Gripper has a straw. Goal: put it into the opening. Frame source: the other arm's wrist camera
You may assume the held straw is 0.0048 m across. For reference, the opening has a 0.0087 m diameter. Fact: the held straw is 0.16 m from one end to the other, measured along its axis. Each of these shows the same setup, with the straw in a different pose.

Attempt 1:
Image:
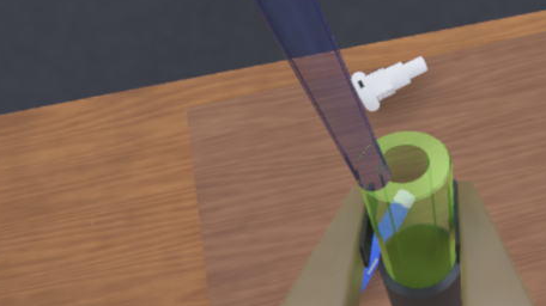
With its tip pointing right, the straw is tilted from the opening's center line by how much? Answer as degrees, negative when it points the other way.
6
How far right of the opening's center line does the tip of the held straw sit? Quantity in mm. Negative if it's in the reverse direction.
-4.8
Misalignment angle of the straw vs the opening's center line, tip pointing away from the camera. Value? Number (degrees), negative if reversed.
7
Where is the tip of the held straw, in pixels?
(374, 176)
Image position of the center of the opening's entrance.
(403, 163)

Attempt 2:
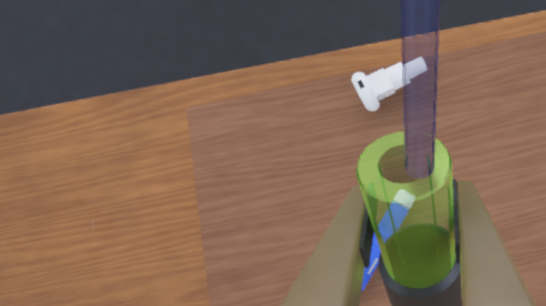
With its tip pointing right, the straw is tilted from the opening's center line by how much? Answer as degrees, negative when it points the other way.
-6
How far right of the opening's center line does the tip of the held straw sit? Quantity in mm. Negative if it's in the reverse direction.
2.4
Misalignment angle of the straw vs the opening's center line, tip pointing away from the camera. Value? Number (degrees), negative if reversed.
-9
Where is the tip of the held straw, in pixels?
(419, 168)
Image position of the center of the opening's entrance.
(403, 163)

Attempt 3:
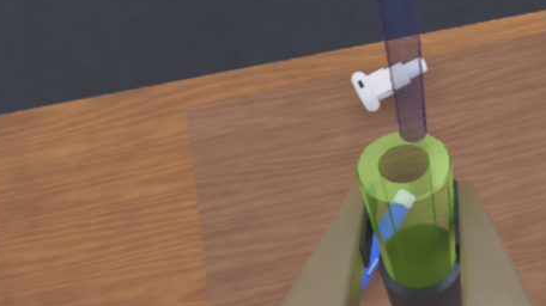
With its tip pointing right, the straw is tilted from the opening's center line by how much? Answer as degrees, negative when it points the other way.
-1
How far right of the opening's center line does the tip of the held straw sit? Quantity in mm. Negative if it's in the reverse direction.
2.3
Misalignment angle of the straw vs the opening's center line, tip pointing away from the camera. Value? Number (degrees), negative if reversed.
6
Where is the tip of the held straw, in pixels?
(413, 131)
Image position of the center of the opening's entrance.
(403, 163)

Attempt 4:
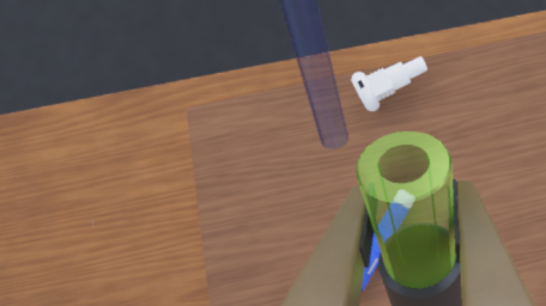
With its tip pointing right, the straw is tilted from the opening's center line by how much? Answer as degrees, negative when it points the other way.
-3
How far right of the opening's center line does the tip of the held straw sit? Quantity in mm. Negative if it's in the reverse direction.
-10.1
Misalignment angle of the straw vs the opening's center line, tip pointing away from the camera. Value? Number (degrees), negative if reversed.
-6
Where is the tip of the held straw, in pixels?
(335, 140)
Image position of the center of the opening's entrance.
(403, 163)

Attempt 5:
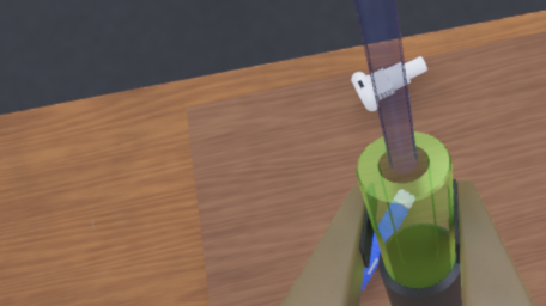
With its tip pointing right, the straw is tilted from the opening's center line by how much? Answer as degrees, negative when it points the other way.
0
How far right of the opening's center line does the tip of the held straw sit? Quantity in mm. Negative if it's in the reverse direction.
0.0
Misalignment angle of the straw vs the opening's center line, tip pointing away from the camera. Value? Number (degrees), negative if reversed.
0
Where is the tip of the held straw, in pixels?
(403, 162)
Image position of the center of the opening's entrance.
(403, 163)
